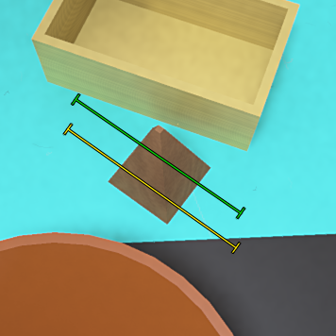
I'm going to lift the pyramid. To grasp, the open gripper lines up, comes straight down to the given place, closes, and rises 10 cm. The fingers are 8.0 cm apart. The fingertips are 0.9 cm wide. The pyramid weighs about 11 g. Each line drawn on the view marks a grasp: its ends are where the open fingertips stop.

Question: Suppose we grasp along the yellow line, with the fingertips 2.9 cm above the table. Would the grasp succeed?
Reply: No.
